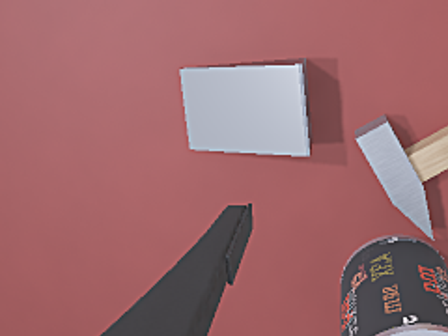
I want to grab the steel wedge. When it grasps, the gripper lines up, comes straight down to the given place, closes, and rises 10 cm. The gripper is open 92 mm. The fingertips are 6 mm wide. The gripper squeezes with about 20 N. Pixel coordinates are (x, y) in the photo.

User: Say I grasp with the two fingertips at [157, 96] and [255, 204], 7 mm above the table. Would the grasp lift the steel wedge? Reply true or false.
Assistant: false
